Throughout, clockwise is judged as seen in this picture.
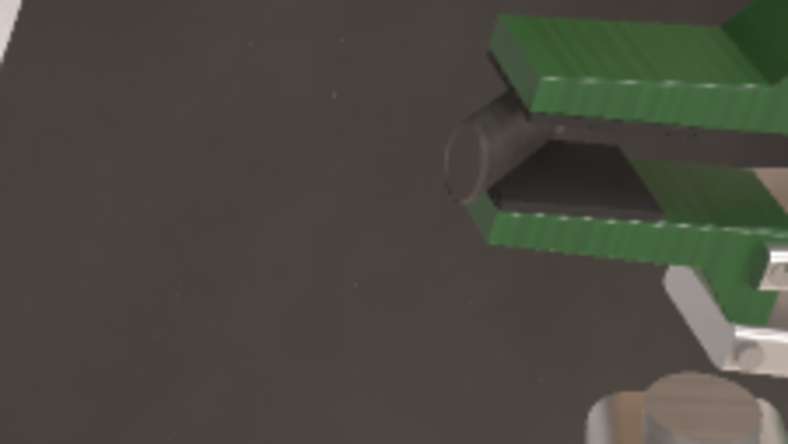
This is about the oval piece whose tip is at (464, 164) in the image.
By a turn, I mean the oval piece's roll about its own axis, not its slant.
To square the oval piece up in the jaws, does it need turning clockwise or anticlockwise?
clockwise
